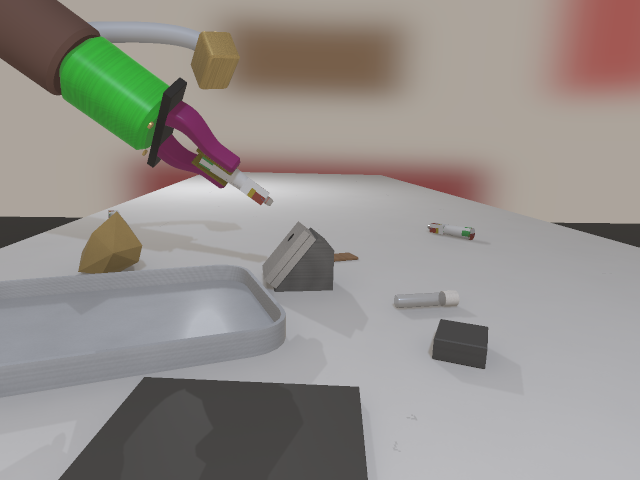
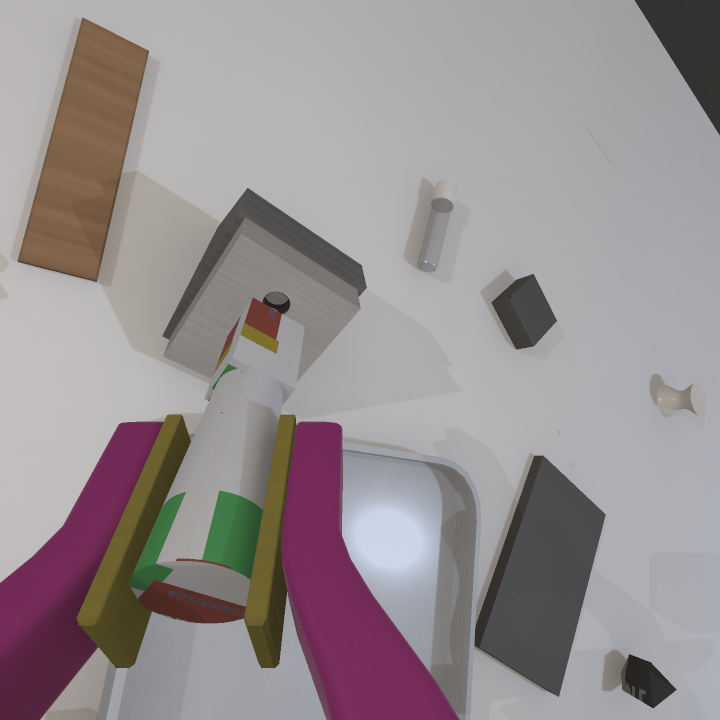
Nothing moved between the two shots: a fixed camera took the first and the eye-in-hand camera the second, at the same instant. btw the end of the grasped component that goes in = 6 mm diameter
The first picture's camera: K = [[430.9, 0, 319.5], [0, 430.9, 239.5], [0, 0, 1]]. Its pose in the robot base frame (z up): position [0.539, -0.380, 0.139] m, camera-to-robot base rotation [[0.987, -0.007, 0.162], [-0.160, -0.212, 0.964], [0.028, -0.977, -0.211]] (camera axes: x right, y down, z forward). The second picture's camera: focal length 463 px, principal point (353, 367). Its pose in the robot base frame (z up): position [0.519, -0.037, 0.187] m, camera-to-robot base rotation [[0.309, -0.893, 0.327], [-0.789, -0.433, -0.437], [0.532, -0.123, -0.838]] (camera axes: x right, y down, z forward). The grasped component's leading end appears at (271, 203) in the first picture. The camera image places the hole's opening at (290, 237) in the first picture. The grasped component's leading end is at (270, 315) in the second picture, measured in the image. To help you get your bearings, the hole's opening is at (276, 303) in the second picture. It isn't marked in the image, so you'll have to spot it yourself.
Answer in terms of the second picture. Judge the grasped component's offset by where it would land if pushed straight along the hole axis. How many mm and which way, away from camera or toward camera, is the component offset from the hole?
12.4 mm toward the camera.

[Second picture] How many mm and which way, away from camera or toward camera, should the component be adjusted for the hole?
12.4 mm away from the camera.

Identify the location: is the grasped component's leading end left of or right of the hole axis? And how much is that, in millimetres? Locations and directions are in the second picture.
left, 1.3 mm

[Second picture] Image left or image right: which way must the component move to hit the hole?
Image right

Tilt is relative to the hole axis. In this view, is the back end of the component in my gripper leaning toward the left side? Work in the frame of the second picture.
Yes

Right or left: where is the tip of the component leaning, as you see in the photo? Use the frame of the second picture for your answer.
right
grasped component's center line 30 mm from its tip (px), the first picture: (238, 179)
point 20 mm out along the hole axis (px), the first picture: (269, 221)
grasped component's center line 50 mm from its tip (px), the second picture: (214, 527)
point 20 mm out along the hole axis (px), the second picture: (272, 347)
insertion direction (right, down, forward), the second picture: [-0.09, -0.63, 0.78]
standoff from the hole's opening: 25.9 mm
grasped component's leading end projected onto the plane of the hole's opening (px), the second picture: (275, 261)
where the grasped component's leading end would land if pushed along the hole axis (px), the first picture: (298, 224)
